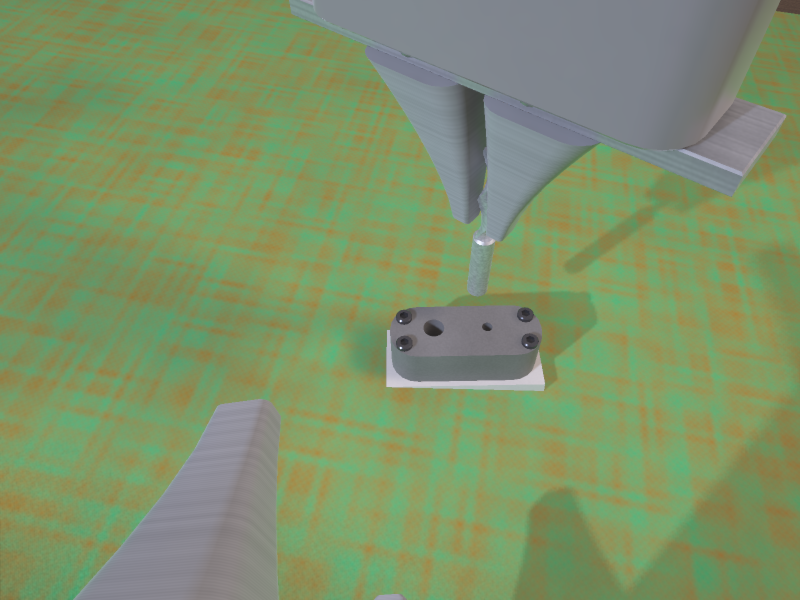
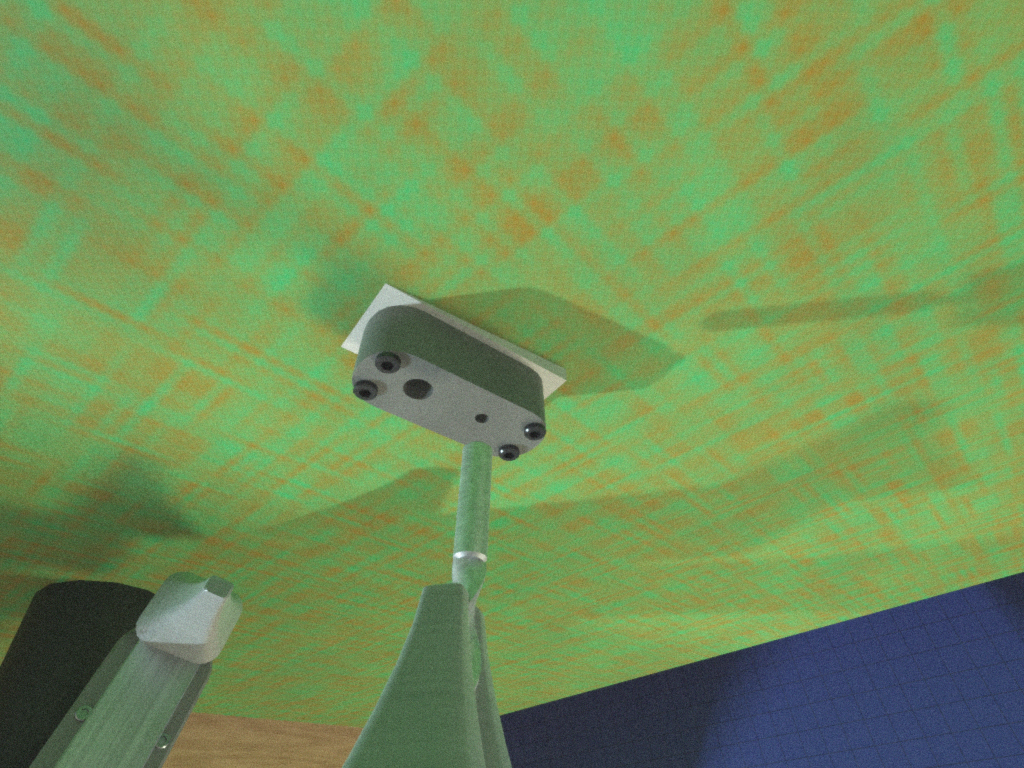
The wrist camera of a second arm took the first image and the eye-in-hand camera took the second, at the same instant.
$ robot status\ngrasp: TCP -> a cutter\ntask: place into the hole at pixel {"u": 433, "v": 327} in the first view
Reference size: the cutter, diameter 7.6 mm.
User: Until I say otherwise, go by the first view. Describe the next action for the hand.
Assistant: Swing the cutter's back end 3° farther from the camera, pivoting on its leading end. Move the cutter 15.2 mm left and 7.7 mm closer to the camera. Then slide it straight in.
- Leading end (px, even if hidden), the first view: (476, 289)
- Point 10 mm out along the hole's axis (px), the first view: (434, 312)
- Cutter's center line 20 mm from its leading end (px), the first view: (481, 254)
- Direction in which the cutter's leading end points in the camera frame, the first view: [0.02, 0.58, 0.82]
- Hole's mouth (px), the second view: (418, 389)
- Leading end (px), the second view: (477, 447)
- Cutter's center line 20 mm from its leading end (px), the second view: (472, 519)
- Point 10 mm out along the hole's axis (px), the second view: (414, 417)
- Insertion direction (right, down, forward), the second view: [-0.01, -0.72, 0.69]
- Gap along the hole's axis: 16.0 mm
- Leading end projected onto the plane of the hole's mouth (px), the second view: (479, 401)
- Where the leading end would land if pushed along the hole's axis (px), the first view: (473, 315)
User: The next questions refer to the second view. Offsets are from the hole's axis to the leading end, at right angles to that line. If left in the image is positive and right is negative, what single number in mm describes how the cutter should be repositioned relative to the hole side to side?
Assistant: +16.8 mm
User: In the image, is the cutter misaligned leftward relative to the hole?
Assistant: No
